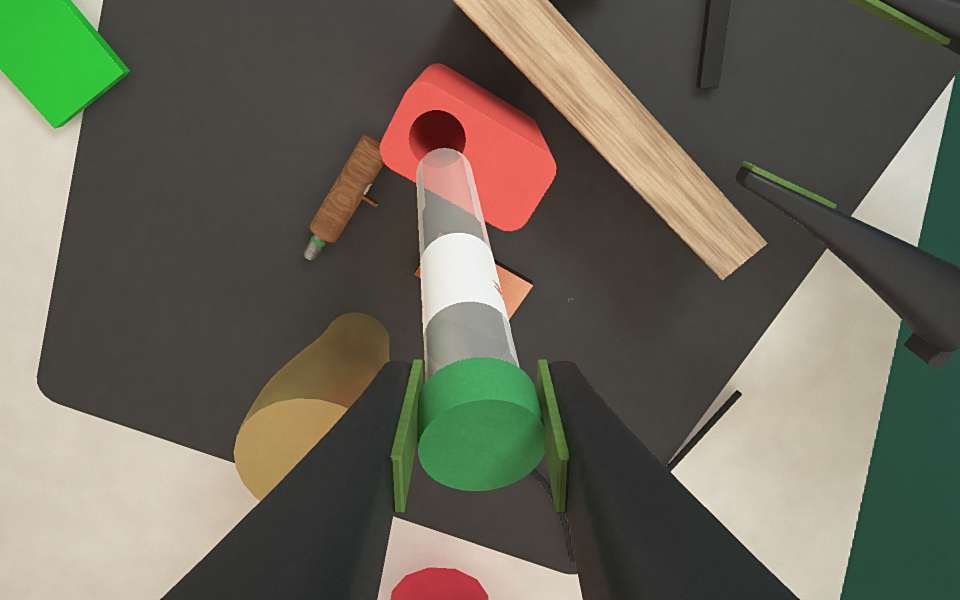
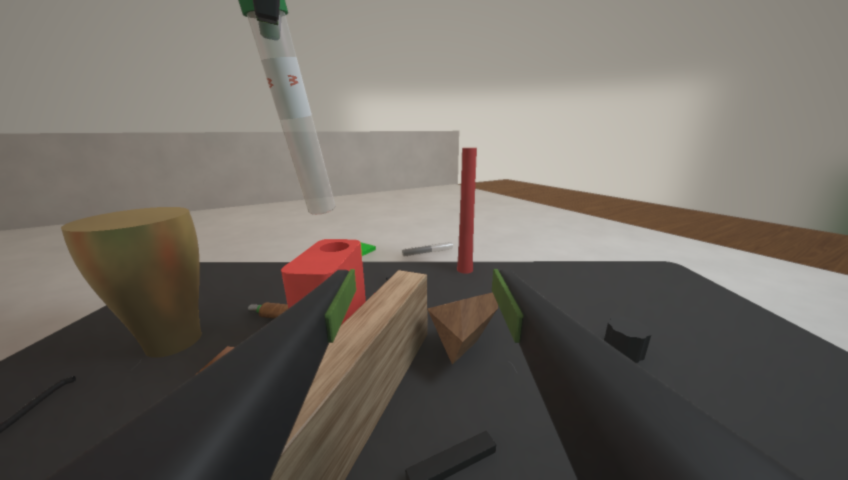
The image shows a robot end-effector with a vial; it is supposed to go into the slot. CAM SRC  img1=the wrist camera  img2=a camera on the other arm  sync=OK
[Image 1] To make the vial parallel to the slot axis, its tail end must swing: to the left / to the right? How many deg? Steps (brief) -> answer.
Tip at [444, 174]
50 mm back along its center line: [455, 249]
If it were straight, that would be at [433, 223]
The difference has a component of 20.5 px to the right
At about 3.98 px/mm, that's 20.5 / 3.98 = 5.2 mm
Its tail end leans asin(5.2 / 50) = 6° that way, so its tip points to the left
=> Left, 6 deg
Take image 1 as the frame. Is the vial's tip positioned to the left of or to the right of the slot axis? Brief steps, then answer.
Tip at [444, 174], slot at [437, 139]
Gap along the axis ≈ 28.7 mm
Pushed straight in, it lands at [448, 154]
Its miss has a component of 10.6 px to the right
Scale that way ≈ 2.77 px/mm
Offset = 10.6 / 2.77 = 3.8 mm
=> Right
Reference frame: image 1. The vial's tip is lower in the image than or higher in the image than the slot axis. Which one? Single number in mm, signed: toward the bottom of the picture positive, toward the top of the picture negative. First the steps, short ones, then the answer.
Tip at [444, 174], slot at [437, 139]
Gap along the axis ≈ 28.7 mm
Pushed straight in, it lands at [448, 154]
Its miss has a component of 15.2 px toward the bottom of the picture
Scale that way ≈ 2.8 px/mm
Offset = 15.2 / 2.8 = 5.4 mm
=> 5.4
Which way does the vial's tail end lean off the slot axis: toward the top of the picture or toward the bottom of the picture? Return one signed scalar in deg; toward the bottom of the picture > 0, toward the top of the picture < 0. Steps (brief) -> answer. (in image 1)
Tip at [444, 174]
50 mm back along its center line: [455, 249]
If it were straight, that would be at [433, 223]
The difference has a component of 27.8 px toward the bottom of the picture
At about 3.78 px/mm, that's 27.8 / 3.78 = 7.4 mm
Its tail end leans asin(7.4 / 50) = 9° that way, so its tip points toward the top of the picture
=> 9
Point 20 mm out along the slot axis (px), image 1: [433, 151]
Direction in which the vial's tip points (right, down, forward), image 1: [-0.10, -0.55, 0.83]
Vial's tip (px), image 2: [322, 209]
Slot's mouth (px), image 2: [334, 246]
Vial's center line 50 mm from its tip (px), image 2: [299, 131]
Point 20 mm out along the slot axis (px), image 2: [331, 220]
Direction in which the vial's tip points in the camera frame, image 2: [0.11, 0.88, 0.47]
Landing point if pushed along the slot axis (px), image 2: [327, 249]
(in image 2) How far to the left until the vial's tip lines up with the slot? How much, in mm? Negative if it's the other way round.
-5.1
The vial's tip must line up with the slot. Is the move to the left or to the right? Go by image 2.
Right
